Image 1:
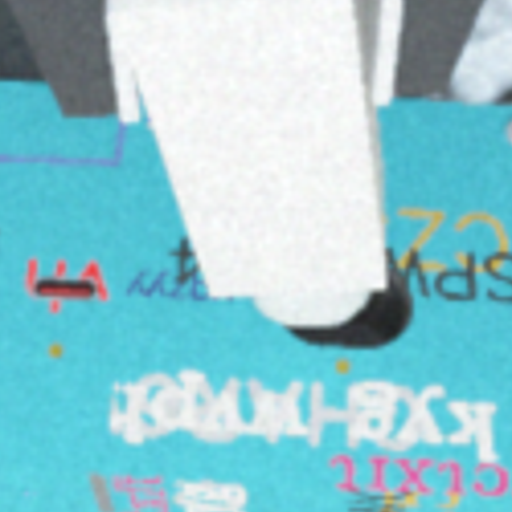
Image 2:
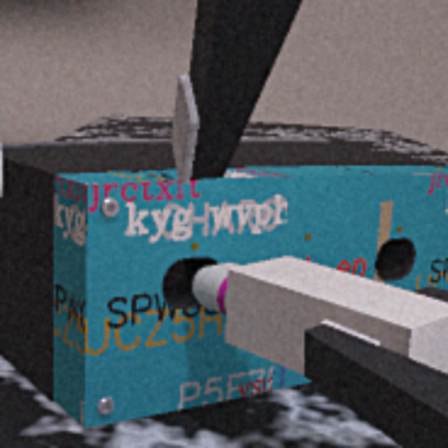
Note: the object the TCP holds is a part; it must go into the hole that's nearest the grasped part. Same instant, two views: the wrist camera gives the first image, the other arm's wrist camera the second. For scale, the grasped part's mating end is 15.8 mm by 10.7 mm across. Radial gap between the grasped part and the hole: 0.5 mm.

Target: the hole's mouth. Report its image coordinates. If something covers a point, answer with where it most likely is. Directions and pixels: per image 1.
[345, 303]
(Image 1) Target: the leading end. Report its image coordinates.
[313, 296]
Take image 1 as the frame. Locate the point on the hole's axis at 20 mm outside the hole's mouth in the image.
[354, 224]
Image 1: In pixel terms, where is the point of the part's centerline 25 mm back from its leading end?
[291, 192]
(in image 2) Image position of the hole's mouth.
[192, 282]
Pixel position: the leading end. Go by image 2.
[210, 282]
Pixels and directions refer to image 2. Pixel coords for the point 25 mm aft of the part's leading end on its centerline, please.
[281, 306]
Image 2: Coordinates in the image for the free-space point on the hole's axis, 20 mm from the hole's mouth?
[238, 303]
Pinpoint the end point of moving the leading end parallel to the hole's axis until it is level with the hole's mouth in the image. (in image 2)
[206, 280]
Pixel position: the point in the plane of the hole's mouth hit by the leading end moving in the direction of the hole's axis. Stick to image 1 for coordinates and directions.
[312, 303]
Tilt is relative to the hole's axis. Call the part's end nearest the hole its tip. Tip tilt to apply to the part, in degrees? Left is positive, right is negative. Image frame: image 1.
+8°
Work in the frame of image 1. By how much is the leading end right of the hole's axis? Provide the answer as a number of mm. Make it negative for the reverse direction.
-4
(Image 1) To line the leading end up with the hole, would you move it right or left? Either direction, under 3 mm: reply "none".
right
